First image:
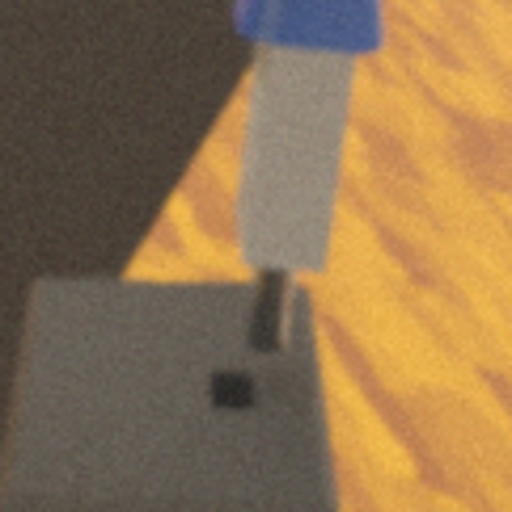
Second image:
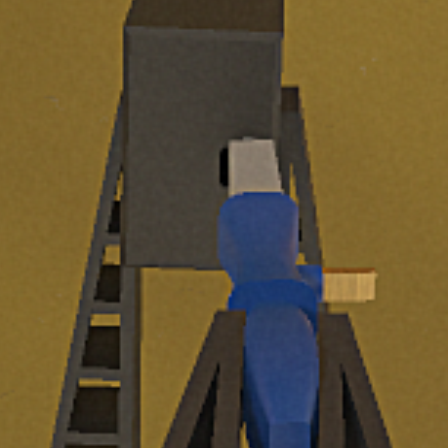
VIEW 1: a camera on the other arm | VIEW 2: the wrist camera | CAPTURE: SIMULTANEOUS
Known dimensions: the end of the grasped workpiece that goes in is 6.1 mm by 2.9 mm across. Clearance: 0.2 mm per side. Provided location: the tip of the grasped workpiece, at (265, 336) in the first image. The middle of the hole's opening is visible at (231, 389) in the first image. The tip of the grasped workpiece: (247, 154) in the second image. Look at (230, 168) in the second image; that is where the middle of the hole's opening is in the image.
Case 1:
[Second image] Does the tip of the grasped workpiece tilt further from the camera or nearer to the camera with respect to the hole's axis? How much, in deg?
1 degree further
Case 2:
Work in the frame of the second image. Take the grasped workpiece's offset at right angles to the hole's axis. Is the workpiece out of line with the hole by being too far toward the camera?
Yes
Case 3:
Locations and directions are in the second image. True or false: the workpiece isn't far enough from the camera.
True
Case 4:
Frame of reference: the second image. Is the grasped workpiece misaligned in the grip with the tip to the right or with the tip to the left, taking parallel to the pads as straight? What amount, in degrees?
6 degrees left
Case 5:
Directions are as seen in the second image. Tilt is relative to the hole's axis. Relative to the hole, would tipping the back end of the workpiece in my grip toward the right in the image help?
No
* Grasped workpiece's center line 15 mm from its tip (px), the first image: (290, 155)
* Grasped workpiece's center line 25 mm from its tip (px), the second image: (258, 233)
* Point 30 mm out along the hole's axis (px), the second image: (219, 267)
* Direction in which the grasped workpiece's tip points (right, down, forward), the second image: [-0.09, -0.24, 0.97]
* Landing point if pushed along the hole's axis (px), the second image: (247, 147)
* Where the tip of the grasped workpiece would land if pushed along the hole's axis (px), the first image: (264, 369)
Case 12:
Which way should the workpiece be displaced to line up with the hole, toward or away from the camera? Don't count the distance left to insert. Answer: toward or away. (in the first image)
toward
